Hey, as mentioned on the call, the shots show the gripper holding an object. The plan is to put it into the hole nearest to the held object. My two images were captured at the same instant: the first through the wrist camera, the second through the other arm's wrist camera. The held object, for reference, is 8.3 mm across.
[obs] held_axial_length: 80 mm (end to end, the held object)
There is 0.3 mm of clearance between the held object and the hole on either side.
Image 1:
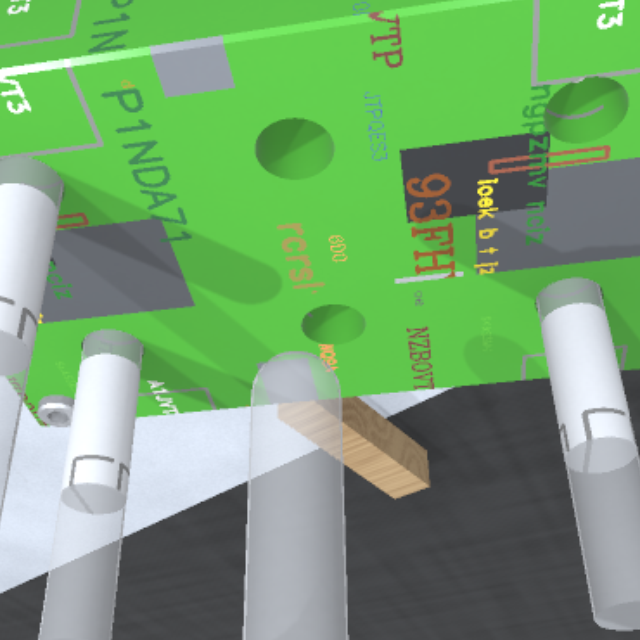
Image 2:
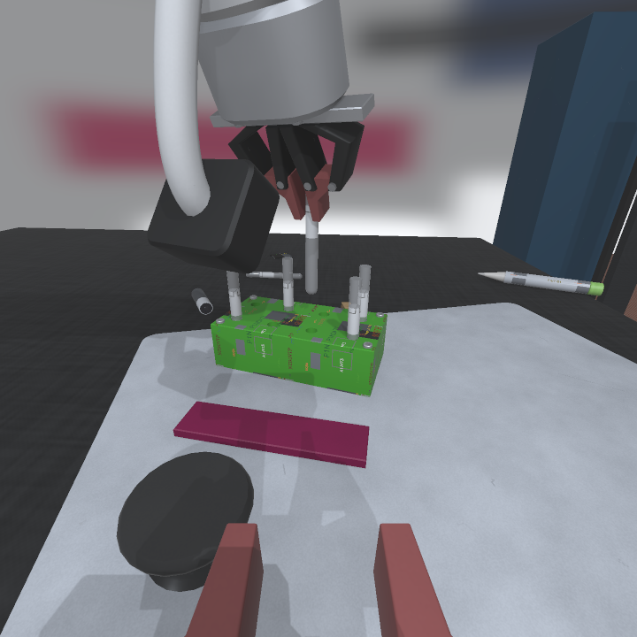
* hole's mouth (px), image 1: (294, 149)
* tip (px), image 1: (296, 360)
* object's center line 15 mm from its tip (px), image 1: (295, 500)
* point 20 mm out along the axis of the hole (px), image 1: (294, 286)
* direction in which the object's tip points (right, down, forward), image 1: [0.00, -0.82, 0.57]
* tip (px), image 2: (311, 293)
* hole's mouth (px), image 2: (311, 330)
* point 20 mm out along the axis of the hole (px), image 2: (311, 305)
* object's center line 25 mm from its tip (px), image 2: (311, 259)
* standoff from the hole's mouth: 29.1 mm
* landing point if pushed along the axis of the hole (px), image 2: (311, 330)
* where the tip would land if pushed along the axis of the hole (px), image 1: (295, 151)

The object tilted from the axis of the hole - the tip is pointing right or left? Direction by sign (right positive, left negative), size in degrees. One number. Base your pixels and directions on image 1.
0

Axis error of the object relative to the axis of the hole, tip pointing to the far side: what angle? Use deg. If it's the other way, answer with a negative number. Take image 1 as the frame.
0

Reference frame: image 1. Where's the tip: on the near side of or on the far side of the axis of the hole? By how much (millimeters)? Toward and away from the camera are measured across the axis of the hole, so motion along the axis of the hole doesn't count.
0.2 mm to the far side
